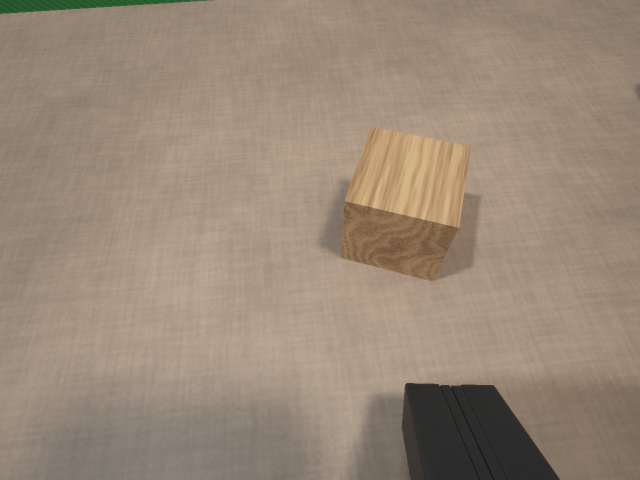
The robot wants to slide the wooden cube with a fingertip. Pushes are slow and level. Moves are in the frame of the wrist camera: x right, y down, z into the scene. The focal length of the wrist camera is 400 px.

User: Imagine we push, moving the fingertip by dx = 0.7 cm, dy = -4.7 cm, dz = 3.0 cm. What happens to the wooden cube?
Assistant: It slides, and turns counterclockwise by about 20° (seen from above).
